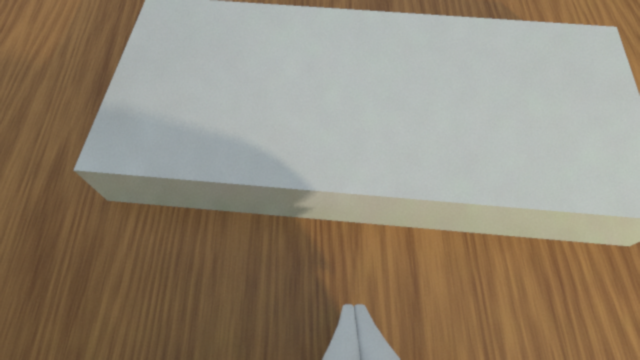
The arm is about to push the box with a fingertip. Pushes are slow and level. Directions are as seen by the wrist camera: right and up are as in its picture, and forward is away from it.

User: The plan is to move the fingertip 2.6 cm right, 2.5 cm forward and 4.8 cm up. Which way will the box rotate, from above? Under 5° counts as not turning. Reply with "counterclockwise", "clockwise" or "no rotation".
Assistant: counterclockwise
